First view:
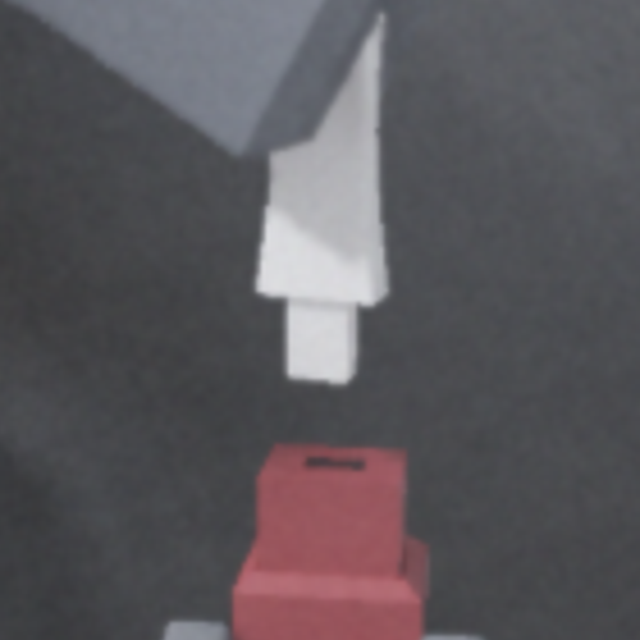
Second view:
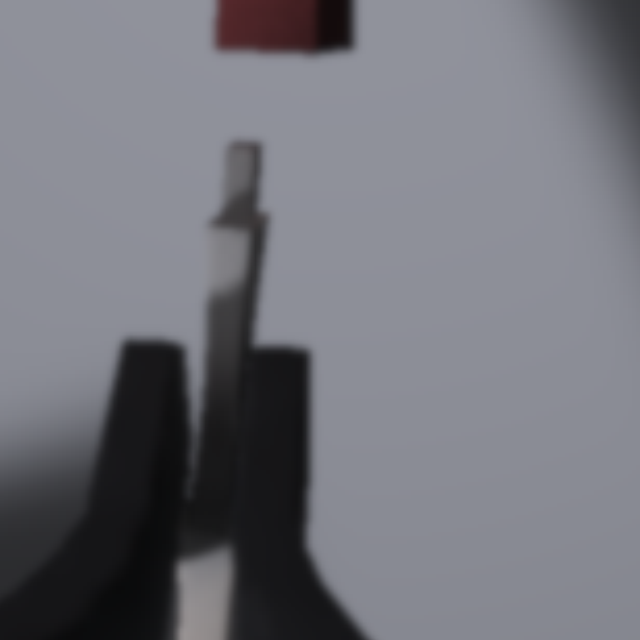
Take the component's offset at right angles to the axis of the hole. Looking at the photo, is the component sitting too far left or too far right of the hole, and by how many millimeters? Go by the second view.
Too far left, 2.8 mm
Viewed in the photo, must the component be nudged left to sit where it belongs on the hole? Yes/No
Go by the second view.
No
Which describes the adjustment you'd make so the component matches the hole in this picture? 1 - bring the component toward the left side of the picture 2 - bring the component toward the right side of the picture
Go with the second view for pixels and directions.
2
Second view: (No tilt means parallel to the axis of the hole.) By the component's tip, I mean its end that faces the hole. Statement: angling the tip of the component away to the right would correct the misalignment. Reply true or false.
false
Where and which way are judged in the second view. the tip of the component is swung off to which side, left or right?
right
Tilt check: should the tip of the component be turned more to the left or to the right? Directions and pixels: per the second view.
left
